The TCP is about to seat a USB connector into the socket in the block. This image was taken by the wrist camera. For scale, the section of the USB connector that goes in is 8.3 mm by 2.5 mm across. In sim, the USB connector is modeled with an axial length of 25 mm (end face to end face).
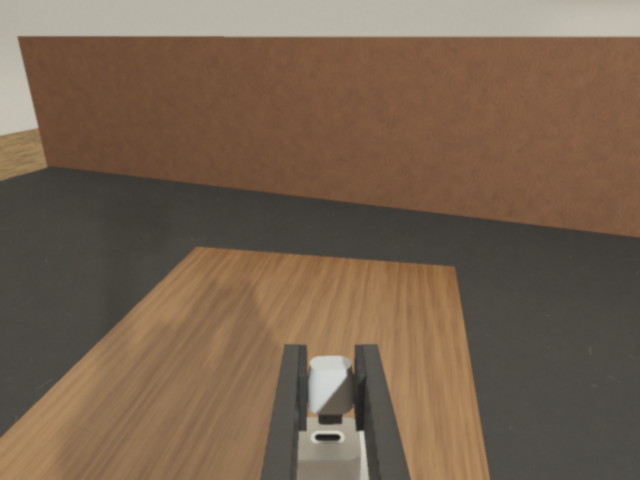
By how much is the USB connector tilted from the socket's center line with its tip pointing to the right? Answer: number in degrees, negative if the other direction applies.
0

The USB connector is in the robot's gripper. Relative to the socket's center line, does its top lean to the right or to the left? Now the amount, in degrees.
0°

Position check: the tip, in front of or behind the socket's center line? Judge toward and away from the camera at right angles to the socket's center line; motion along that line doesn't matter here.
Behind

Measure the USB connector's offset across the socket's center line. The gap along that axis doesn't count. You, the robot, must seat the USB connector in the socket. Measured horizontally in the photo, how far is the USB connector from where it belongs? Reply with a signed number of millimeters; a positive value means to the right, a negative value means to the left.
+0.9 mm

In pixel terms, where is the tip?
(330, 422)

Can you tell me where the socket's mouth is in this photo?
(327, 437)

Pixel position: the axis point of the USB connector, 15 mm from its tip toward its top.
(330, 387)

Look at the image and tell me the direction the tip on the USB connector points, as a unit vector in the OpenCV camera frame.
[0.00, 0.92, 0.40]

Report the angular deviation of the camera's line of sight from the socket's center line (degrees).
44

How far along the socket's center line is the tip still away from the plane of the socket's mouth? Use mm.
4.1 mm

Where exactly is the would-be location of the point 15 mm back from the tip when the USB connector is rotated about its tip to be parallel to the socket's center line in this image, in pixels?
(330, 387)

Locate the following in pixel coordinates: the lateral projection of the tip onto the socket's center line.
(327, 428)

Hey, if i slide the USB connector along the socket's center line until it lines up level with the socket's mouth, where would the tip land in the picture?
(330, 431)
